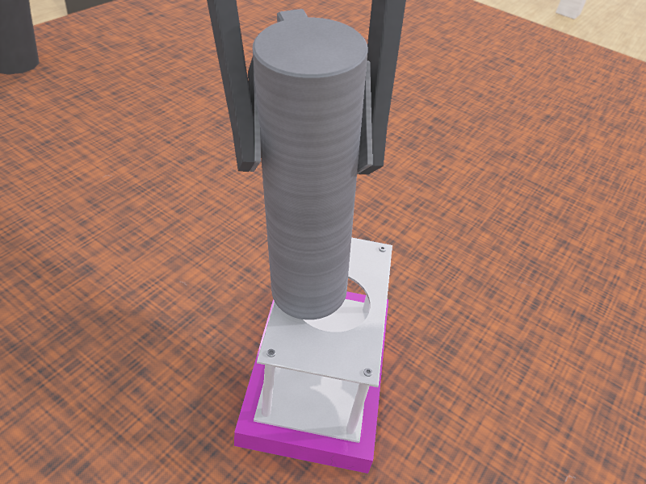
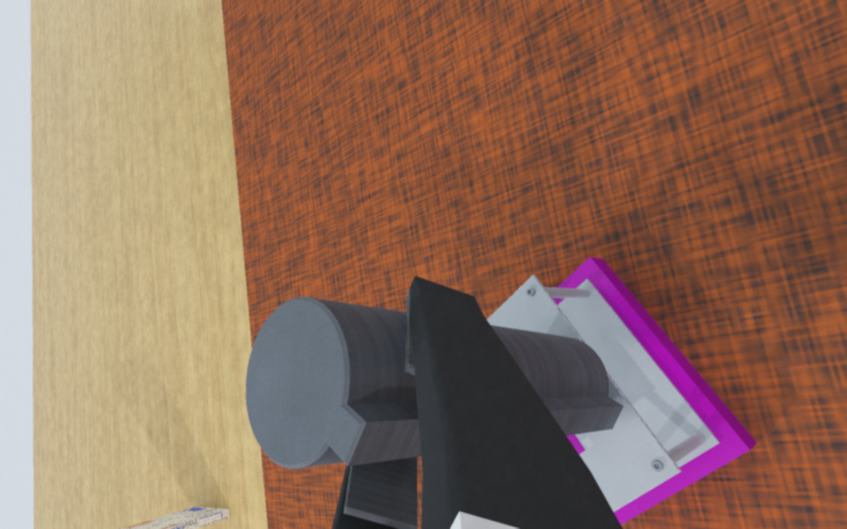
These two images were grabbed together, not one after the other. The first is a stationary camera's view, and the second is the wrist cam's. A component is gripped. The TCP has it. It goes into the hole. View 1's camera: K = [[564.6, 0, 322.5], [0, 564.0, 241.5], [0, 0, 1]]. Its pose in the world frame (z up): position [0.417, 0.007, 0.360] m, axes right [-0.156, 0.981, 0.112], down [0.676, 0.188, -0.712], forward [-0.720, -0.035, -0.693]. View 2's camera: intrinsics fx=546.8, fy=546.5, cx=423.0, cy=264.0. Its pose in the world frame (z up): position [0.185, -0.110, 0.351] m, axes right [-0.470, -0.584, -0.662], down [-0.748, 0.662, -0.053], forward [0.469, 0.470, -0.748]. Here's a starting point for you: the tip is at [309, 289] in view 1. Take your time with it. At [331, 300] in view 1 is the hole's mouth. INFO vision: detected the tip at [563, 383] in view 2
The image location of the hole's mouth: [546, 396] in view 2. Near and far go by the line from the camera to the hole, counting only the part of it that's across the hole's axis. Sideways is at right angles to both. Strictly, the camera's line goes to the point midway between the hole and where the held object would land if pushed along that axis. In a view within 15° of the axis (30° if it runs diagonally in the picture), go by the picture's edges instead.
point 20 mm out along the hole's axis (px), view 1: [336, 274]
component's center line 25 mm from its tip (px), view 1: [309, 257]
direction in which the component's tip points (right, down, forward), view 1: [-0.02, 0.67, 0.75]
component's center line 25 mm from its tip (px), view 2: [533, 383]
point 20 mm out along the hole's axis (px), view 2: [521, 402]
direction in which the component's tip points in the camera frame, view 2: [0.65, 0.17, 0.74]
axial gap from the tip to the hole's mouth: 3.8 mm
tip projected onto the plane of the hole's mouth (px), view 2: [568, 382]
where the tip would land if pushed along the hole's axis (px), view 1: [308, 294]
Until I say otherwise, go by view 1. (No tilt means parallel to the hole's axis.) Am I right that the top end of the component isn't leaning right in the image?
Yes
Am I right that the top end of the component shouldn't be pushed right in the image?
No
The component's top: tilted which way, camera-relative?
Toward the camera.
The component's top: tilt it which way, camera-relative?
Away from the camera.
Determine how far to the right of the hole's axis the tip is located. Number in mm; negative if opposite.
-12.4
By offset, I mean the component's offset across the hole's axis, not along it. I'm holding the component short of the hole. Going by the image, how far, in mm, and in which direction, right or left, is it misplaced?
12.4 mm, left
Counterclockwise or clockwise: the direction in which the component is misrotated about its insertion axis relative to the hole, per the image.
counterclockwise
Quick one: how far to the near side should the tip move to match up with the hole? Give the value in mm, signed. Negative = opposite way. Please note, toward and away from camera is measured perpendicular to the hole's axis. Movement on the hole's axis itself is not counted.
+1.6
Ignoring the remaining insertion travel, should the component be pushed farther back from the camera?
No.
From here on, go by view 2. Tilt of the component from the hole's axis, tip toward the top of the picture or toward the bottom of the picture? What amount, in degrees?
6° down
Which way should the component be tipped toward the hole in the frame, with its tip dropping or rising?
rising
